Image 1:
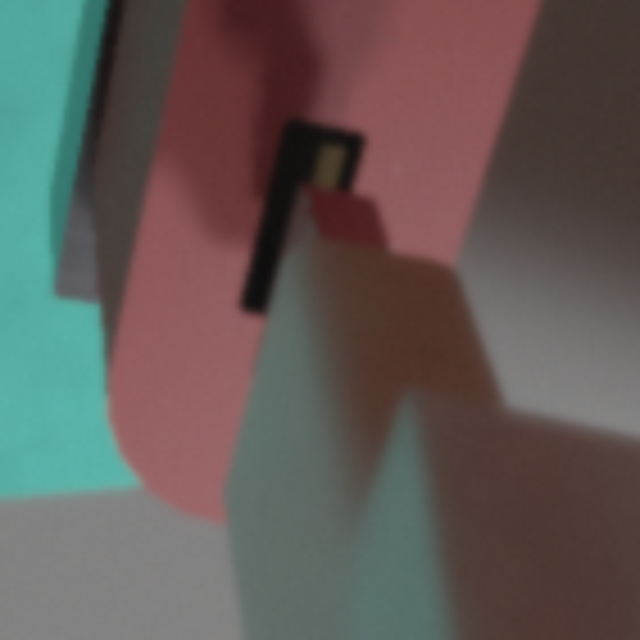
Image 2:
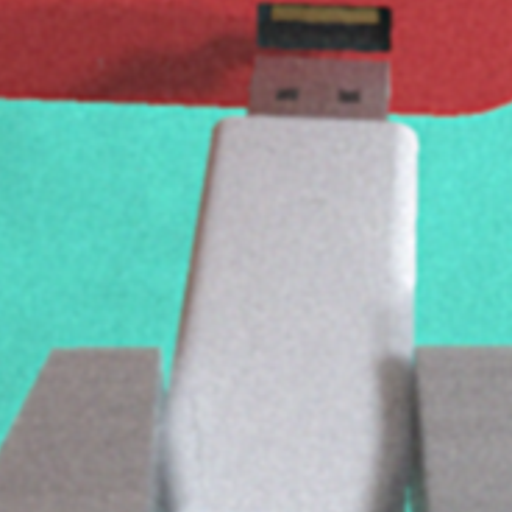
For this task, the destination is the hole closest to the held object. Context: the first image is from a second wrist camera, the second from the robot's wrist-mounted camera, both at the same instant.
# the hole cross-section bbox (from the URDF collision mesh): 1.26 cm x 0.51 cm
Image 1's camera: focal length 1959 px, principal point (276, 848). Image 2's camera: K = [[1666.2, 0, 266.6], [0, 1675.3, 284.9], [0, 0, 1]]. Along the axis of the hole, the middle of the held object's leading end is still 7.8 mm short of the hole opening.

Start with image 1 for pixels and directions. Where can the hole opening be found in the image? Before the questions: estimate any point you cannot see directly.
(300, 225)
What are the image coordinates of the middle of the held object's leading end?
(312, 287)
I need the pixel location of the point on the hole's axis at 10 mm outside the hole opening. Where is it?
(319, 302)
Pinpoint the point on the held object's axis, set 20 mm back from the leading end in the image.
(356, 471)
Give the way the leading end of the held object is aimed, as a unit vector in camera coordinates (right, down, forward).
[-0.10, -0.67, 0.73]
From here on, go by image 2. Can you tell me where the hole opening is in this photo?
(324, 27)
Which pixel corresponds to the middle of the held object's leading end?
(321, 78)
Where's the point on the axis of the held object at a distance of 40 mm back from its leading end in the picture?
(290, 406)
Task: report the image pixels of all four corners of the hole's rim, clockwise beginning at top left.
(255, 1), (394, 6), (391, 53), (256, 48)
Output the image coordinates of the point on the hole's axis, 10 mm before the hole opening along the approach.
(318, 91)
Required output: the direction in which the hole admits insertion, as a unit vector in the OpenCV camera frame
[0.08, -0.67, 0.74]
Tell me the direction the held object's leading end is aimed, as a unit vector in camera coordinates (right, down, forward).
[0.08, -0.67, 0.74]
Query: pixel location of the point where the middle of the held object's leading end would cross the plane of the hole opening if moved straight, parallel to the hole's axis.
(326, 29)
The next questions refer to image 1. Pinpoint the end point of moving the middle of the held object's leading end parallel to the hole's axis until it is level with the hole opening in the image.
(297, 227)
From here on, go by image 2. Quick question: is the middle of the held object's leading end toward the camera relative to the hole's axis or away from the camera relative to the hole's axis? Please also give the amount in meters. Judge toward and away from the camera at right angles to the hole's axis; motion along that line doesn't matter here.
Away, 0.0001 m
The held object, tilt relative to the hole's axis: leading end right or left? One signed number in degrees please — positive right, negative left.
0
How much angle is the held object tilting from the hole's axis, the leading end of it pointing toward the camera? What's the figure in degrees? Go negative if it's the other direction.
0
